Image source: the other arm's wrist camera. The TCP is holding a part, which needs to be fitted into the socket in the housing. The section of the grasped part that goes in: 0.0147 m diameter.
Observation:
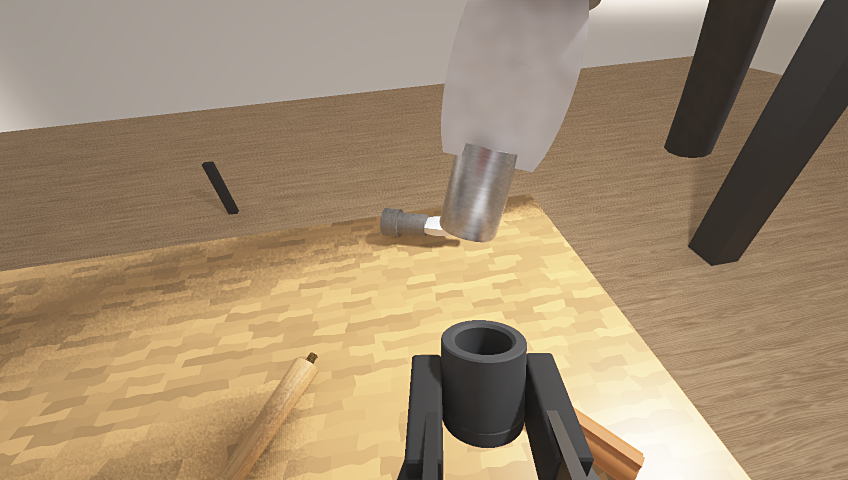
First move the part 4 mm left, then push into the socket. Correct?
No. That move goes the wrong way. Tilt the part's tail end 14° left and 9° away from the camera, pivoting on its leading end. Move the part 4 mm right. Then push it straight in.
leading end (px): x=467, y=230
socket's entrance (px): x=483, y=337
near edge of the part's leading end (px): x=465, y=239
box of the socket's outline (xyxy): [454, 324, 512, 353]
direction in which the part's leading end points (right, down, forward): [-0.21, 0.91, 0.35]
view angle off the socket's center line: 62°
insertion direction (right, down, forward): [0.01, 0.98, 0.18]
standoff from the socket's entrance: 29 mm
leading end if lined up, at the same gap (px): x=484, y=230
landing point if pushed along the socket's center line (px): x=466, y=337
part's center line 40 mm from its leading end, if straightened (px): x=467, y=59
